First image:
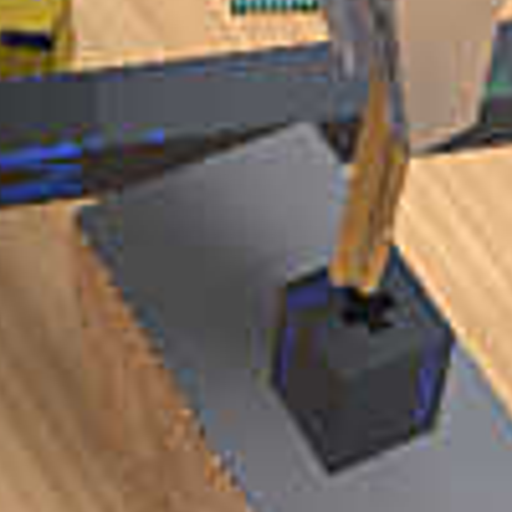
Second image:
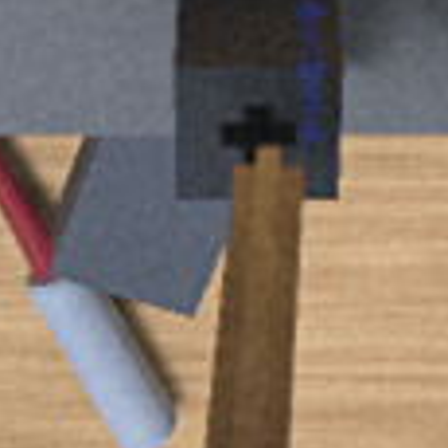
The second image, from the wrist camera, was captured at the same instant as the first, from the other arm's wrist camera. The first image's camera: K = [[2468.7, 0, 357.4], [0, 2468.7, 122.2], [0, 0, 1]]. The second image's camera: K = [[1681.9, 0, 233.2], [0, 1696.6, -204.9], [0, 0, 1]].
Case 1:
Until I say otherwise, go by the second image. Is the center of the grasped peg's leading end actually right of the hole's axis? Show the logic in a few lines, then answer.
Tip at (269, 175), hole at (258, 135)
Gap along the axis ≈ 8.9 mm
Pushed straight in, it lands at (267, 118)
Its miss has a component of 10.0 px right
Scale that way ≈ 9.45 px/mm
Offset = 10.0 / 9.45 = 1.1 mm
Answer: Yes
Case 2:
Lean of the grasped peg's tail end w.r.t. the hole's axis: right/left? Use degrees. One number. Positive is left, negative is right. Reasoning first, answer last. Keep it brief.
Tip at (269, 175)
30 mm back along its center line: (250, 410)
If it were straight, that would be at (275, 410)
The difference has a component of 25.4 px left
At about 11.75 px/mm, that's 25.4 / 11.75 = 2.2 mm
Its tail end leans asin(2.2 / 30) = 4° that way, so its tip points right
Answer: 4
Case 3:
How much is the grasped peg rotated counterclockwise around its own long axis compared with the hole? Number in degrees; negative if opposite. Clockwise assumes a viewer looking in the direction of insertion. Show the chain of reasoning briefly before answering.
Across its tip, its midline runs from (234, 173) to (304, 176)
Matched to the hole, that would run from (234, 173) to (304, 176)
So it's rolled about 0°
Answer: 0
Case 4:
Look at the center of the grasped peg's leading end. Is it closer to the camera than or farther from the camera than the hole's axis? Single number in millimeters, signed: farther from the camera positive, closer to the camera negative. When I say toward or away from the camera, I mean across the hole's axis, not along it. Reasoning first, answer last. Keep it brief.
The second image: tip at (269, 175), hole at (258, 135)
The first image: tip at (356, 271), hole at (367, 309)
Let g be the gap along the axis, d the offset away from the second image's camera, and s the offset to the right in the second image
s ≈ 1.1 mm
In the second image it looks 4.0 mm out along the axis: 0.63 g + 0.78 d = 4.0
In the first image it looks -2.3 mm across the axis (right is positive): 0.78 d - 0.63 s = -2.3
Solving: g = 8.9 mm, d = -2.1 mm
Answer: -2.1
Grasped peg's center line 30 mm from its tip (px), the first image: (386, 144)
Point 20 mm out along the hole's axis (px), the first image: (381, 221)
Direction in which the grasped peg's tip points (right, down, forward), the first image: [-0.12, 0.57, 0.81]
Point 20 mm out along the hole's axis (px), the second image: (260, 270)
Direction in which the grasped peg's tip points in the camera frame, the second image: [0.07, -0.47, 0.88]
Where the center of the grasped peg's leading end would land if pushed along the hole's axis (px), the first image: (350, 309)
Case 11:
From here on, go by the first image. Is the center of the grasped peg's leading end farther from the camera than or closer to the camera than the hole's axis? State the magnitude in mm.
Closer, 0.5 mm
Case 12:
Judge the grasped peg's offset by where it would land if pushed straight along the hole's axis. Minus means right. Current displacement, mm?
2.3 mm
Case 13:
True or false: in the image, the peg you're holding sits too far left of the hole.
True
